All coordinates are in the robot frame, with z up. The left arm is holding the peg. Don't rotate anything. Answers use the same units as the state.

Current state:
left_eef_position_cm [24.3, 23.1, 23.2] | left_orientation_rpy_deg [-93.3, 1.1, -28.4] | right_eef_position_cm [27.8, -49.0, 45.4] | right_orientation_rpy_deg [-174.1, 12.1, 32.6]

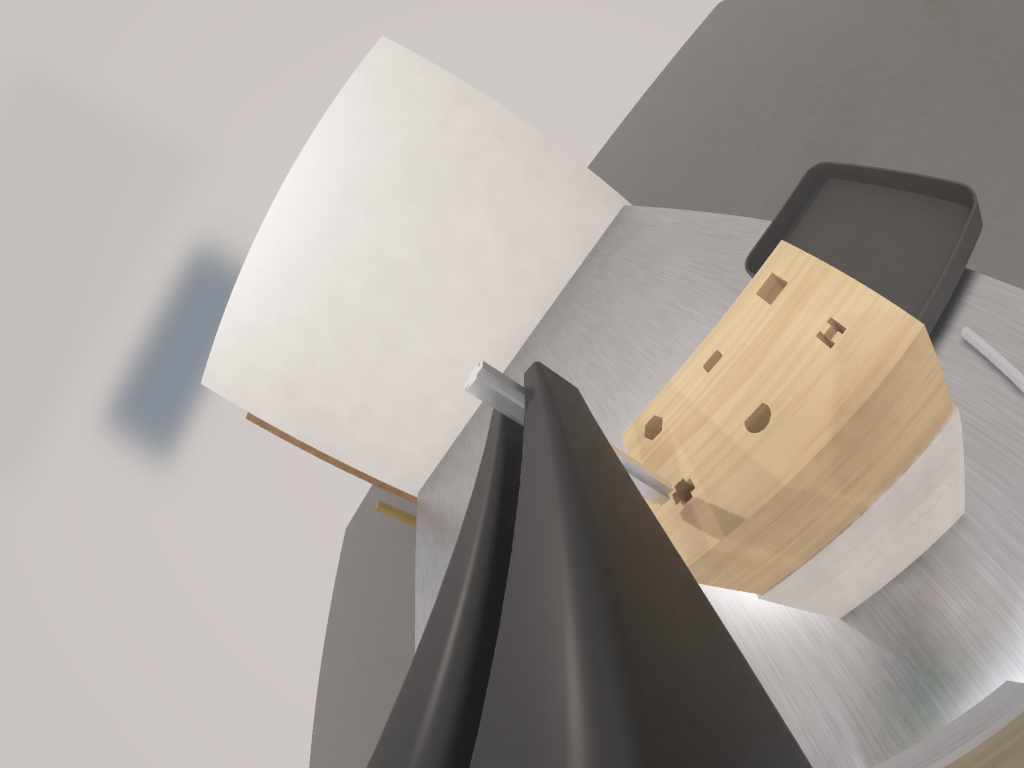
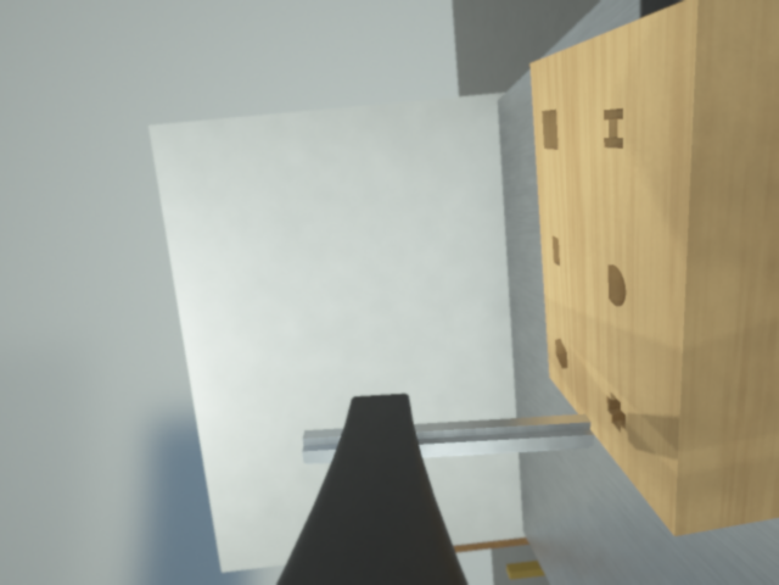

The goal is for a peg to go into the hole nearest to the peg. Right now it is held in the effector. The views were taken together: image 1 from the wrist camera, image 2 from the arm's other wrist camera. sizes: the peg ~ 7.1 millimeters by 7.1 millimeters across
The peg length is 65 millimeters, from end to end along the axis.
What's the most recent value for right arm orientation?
[-174.1, 12.1, 32.6]
